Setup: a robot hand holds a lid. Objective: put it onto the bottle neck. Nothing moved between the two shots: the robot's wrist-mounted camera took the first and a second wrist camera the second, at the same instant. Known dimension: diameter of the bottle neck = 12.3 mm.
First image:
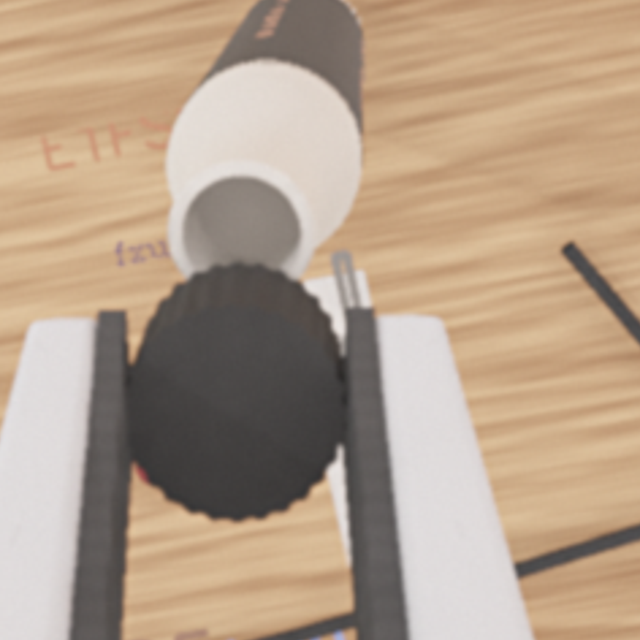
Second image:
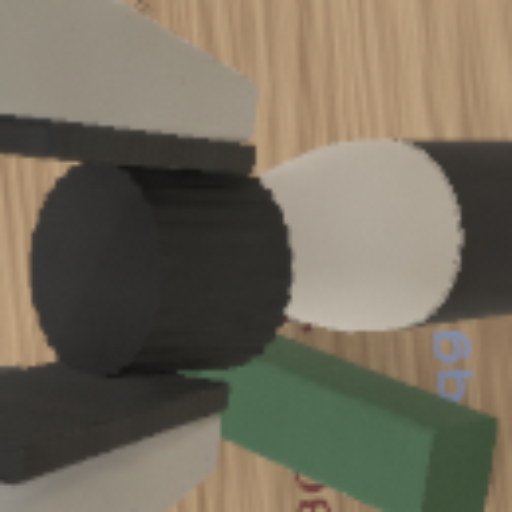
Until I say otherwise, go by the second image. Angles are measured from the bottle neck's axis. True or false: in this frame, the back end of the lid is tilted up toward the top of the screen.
True
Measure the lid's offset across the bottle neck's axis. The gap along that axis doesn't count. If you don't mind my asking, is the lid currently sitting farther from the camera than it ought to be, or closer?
closer
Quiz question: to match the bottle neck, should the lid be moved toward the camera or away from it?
Away from it
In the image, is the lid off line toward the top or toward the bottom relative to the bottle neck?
Toward the bottom
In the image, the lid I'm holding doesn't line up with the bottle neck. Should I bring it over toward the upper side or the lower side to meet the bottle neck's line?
upper
